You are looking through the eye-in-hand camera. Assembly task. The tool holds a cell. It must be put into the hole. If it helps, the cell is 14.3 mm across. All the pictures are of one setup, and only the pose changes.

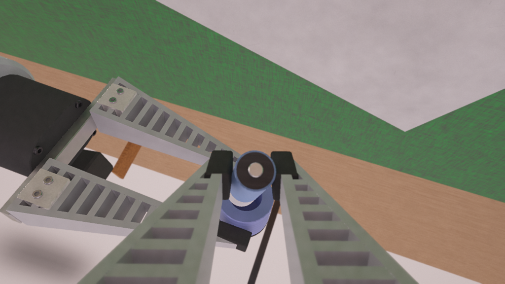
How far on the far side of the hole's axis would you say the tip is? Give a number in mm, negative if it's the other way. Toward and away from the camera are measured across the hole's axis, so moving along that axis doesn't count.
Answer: -3.6
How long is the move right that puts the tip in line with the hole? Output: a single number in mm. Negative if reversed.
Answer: 2.4
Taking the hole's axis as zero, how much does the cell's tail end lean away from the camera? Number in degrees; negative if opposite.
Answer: -16
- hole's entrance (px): (246, 195)

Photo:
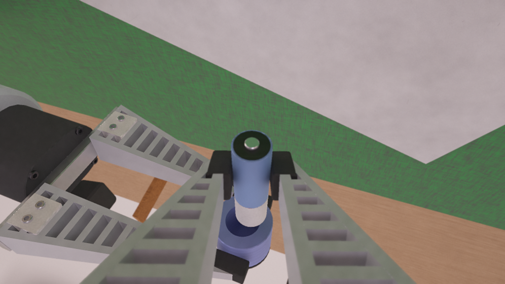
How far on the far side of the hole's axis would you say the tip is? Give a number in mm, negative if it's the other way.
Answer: -1.5
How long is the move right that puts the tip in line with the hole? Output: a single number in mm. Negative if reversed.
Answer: -3.9
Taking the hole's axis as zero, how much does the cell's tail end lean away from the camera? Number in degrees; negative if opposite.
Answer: -2
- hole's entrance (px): (242, 220)

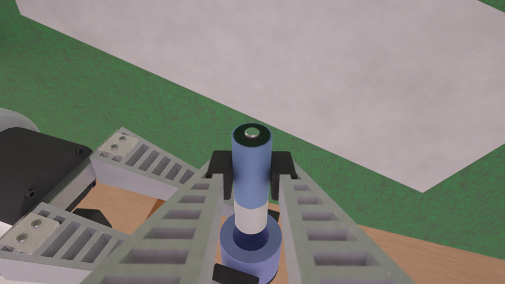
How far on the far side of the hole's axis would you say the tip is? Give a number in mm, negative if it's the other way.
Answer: 0.0
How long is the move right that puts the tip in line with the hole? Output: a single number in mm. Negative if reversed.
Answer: 0.0
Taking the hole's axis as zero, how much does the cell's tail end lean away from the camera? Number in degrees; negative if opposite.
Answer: 0
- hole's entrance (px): (250, 234)

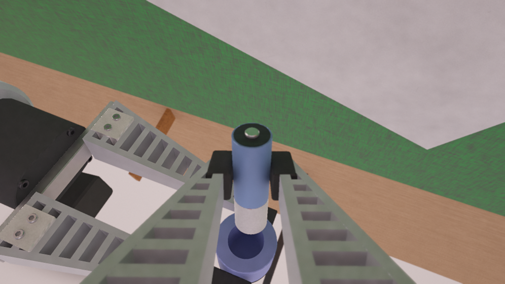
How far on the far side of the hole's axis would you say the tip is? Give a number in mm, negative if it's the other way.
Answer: 5.2
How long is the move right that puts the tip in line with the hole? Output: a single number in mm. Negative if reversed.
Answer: -1.5
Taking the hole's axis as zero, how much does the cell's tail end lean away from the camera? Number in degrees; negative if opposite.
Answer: 15
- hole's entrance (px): (246, 240)

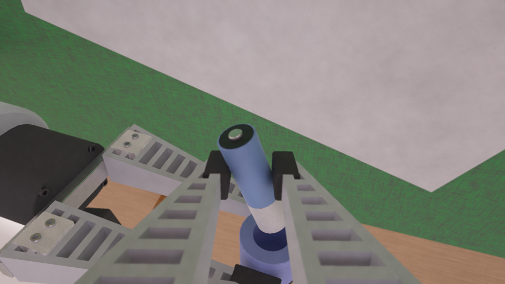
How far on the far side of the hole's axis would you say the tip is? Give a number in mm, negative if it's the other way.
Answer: 2.4
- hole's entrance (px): (271, 234)

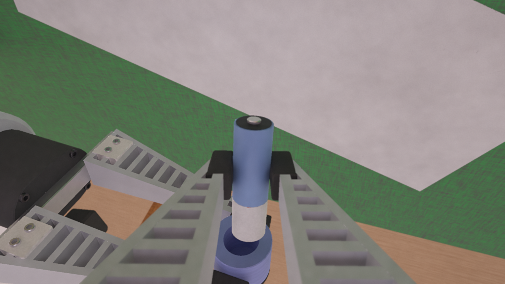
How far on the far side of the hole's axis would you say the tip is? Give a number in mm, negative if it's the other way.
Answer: -6.0
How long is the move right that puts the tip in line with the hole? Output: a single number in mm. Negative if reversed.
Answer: -3.2
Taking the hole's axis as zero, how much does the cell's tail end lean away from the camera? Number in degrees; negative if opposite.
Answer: 15
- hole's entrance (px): (241, 238)

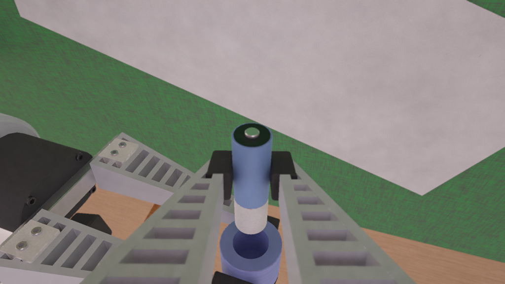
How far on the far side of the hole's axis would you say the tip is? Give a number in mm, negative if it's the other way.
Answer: 2.3
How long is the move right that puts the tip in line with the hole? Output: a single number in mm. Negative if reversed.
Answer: 0.2
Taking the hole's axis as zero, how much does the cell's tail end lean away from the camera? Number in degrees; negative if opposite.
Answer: 0
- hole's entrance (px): (250, 242)

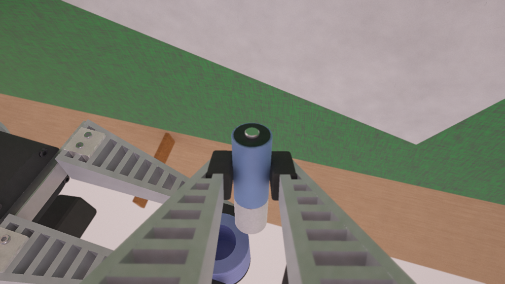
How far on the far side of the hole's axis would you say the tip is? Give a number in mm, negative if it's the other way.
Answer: 1.3
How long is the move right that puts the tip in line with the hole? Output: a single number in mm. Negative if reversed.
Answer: -16.6
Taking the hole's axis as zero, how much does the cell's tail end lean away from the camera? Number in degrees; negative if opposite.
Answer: 12
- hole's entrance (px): (217, 241)
